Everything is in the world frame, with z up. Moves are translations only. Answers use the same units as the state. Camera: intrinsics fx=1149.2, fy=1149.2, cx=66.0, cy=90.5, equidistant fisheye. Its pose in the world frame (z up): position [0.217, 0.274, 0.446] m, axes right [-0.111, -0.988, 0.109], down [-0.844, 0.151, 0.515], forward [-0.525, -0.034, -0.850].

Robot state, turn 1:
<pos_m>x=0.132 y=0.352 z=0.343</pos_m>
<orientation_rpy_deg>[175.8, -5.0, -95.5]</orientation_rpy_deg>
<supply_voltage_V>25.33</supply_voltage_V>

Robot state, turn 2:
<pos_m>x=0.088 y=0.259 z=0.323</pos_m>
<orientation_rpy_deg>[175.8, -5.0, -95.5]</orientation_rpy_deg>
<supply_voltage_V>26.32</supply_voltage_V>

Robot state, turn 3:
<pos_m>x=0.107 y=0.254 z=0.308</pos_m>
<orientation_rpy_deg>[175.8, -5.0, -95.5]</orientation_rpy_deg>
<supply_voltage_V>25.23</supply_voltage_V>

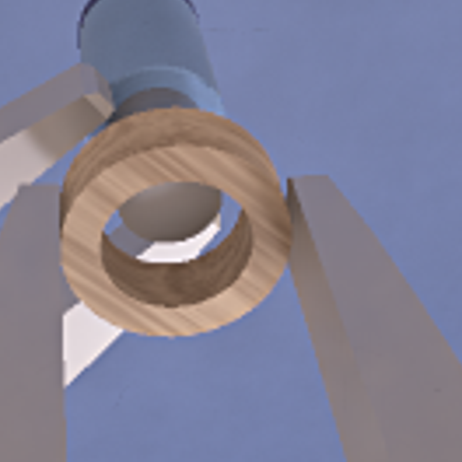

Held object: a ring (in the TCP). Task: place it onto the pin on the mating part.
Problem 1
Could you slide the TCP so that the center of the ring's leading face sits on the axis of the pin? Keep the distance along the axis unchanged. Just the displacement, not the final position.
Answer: x=0.001 y=0.000 z=0.000
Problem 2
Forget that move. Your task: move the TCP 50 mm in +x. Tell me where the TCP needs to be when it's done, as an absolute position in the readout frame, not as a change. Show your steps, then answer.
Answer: Now at x=0.107 y=0.254 z=0.308
Move by x=0.050 y=0.000 z=0.000
x: 0.107 + 0.050 = 0.157
y: 0.254 + 0.000 = 0.254
z: 0.308 + 0.000 = 0.308
Final answer: x=0.157 y=0.254 z=0.308
